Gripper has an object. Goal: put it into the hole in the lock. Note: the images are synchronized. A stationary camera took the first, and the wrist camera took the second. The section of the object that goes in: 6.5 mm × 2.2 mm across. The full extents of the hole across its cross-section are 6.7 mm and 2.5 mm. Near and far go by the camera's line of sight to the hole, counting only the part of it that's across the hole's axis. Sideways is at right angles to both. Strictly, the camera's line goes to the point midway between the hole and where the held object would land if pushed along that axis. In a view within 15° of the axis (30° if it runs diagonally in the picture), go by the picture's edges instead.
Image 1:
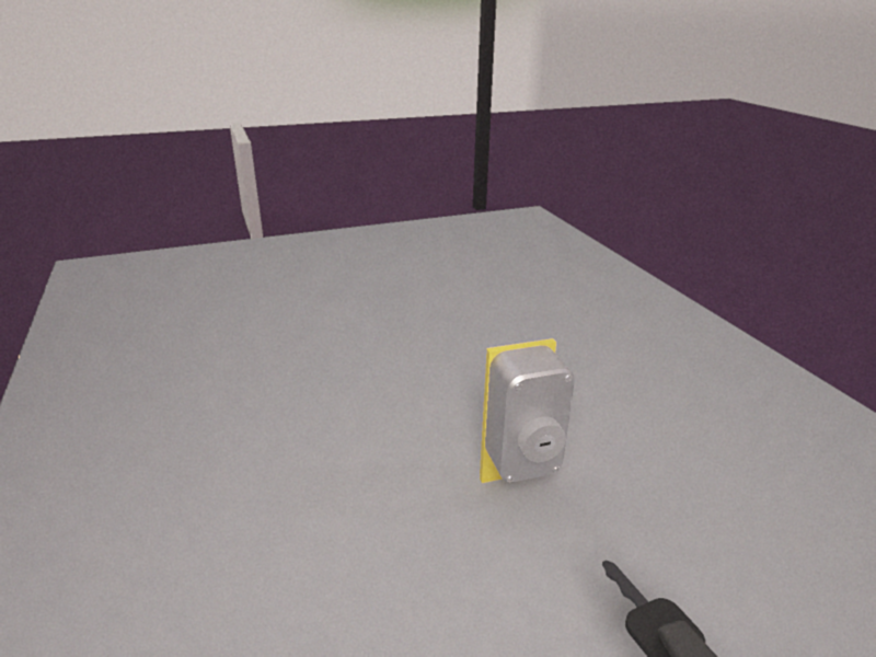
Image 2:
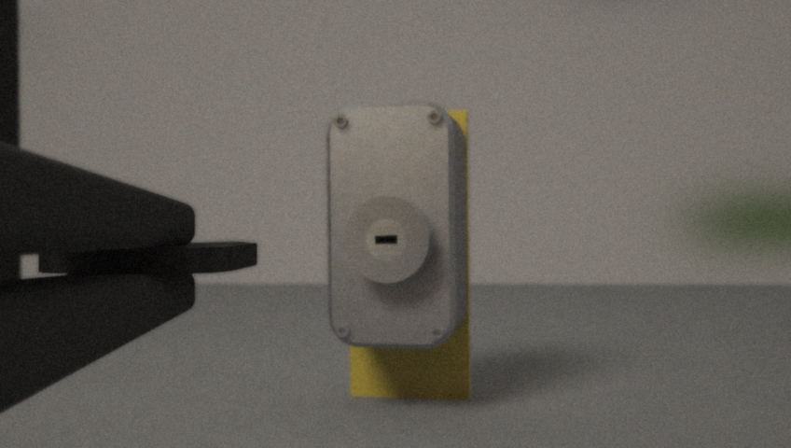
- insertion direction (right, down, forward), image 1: [-0.29, -0.47, 0.84]
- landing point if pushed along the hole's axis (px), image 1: x=528, y=446
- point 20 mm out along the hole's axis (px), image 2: x=368, y=241
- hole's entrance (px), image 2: x=386, y=239
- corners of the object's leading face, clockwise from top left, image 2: x=228, y=240, x=238, y=240, x=238, y=252, x=228, y=252
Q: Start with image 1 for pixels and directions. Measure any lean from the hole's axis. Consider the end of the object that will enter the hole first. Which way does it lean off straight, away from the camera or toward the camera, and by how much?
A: Toward the camera, 5°
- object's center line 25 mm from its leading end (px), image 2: x=187, y=252
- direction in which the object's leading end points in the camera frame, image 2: [0.07, 0.00, 1.00]
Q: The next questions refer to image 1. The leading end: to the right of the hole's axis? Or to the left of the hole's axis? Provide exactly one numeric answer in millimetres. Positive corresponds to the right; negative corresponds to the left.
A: -8.6
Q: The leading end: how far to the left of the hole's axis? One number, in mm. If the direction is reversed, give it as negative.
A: +8.6
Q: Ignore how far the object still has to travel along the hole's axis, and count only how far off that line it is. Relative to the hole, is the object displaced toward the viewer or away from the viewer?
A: Toward the viewer
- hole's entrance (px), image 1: x=545, y=444
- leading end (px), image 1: x=604, y=562
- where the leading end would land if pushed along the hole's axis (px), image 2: x=352, y=238
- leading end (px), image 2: x=233, y=246
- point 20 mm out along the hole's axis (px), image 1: x=561, y=467
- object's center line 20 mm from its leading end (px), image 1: x=634, y=597
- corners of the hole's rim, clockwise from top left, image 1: x=539, y=443, x=550, y=441, x=550, y=444, x=539, y=447
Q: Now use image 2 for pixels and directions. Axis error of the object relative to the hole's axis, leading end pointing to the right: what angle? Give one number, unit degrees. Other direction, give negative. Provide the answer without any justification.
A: -9
